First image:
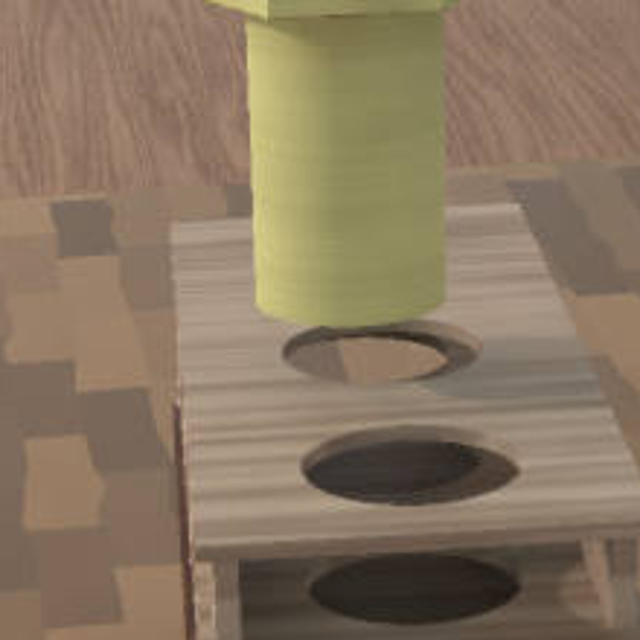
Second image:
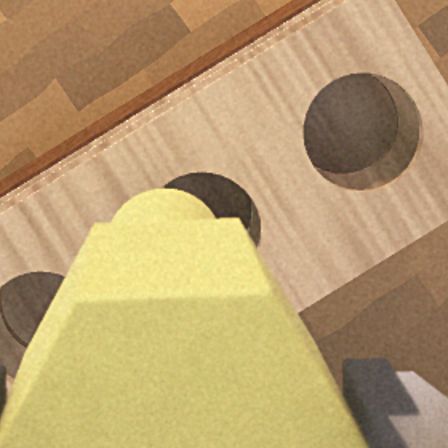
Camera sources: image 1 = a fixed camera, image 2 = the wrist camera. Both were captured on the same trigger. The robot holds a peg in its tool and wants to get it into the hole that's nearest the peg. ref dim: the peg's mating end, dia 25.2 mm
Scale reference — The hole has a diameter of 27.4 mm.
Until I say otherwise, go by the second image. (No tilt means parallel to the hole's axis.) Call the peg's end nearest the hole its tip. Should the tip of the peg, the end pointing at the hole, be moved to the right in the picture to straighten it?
Yes
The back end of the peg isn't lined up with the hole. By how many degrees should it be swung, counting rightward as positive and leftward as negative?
-2°
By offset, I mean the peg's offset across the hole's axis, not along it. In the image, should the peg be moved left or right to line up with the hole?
Right
